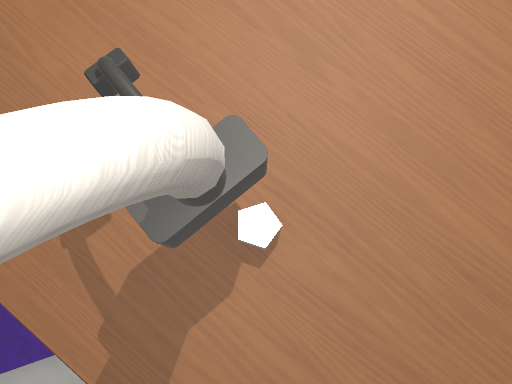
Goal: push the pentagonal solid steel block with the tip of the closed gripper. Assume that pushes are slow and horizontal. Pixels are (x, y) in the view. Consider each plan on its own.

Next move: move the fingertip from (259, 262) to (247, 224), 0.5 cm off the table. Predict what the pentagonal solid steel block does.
It slides, and turns clockwise by about 25° (seen from above).

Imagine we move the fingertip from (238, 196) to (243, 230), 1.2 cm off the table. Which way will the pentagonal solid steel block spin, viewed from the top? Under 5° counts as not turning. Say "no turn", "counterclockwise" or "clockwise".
counterclockwise

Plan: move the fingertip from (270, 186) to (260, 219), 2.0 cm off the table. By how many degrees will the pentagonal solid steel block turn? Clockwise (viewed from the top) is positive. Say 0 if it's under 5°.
0

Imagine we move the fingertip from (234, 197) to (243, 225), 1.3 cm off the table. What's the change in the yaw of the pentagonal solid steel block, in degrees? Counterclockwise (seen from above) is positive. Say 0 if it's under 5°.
32

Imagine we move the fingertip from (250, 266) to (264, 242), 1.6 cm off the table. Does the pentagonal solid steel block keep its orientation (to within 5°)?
No.

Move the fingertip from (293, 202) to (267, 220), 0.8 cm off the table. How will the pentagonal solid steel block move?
It slides along with almost no turn.

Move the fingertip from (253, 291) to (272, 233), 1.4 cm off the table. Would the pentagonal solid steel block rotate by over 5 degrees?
Yes

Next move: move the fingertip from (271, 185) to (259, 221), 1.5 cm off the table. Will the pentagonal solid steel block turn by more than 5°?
No.
